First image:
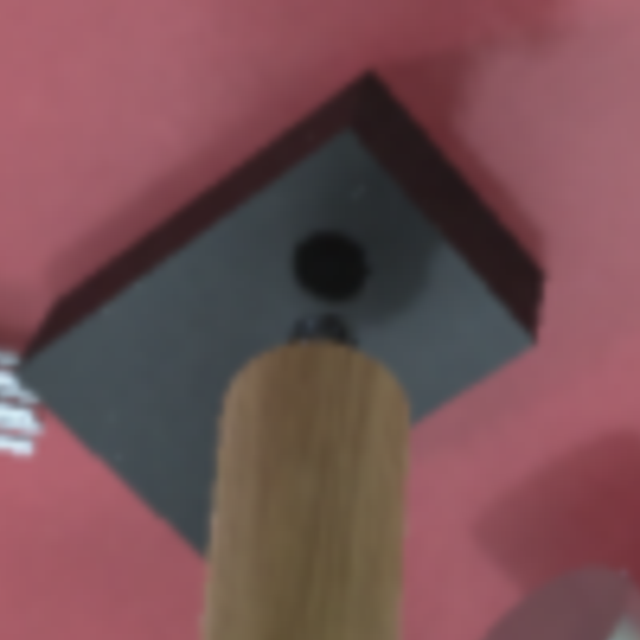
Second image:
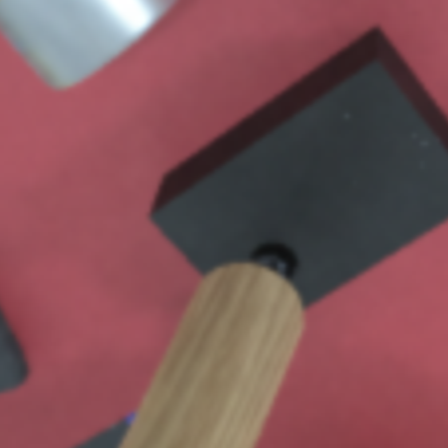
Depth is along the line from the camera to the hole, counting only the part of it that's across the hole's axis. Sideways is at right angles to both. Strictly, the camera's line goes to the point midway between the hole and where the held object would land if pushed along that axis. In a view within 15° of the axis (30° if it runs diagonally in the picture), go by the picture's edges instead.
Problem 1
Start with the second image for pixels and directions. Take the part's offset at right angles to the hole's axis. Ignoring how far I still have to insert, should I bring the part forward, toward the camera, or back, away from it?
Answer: I should bring it back.

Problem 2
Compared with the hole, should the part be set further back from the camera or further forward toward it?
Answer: Further back

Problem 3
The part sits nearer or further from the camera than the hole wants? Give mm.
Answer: Nearer, 4.0 mm.

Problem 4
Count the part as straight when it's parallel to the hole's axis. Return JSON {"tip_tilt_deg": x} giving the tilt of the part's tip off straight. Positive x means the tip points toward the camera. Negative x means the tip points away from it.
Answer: {"tip_tilt_deg": -2}

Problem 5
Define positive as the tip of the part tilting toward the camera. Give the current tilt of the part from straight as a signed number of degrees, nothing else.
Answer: -2

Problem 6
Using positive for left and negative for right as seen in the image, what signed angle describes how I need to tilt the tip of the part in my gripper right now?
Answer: 7°

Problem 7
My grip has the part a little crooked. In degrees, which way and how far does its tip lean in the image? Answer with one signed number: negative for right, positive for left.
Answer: -7°
